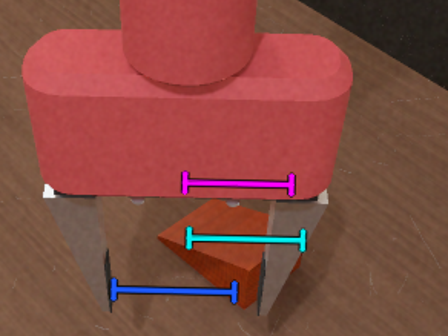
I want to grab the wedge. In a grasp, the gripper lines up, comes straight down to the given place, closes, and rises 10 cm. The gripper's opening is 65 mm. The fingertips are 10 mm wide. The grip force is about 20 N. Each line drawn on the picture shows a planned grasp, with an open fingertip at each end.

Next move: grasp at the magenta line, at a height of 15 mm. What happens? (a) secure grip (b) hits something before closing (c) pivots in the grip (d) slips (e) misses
e
